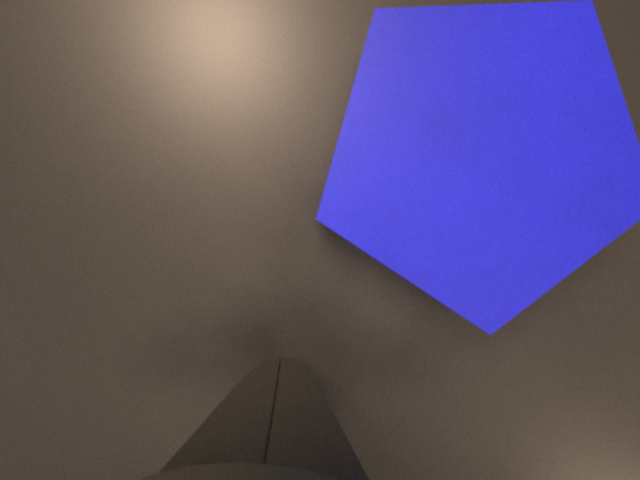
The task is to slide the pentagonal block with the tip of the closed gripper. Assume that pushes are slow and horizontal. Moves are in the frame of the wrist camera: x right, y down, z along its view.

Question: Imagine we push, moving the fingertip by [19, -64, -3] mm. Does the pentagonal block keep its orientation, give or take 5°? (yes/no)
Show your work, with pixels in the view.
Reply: The push goes from [281, 364] to [345, 149].
In the view, it goes mostly up.
The center of mass is at [468, 162]. Projected to the push's height, it's at [458, 166].
The push's line passes left of the center of mass.
Pushing up, left of the center of mass, turns it clockwise.
Answer: no
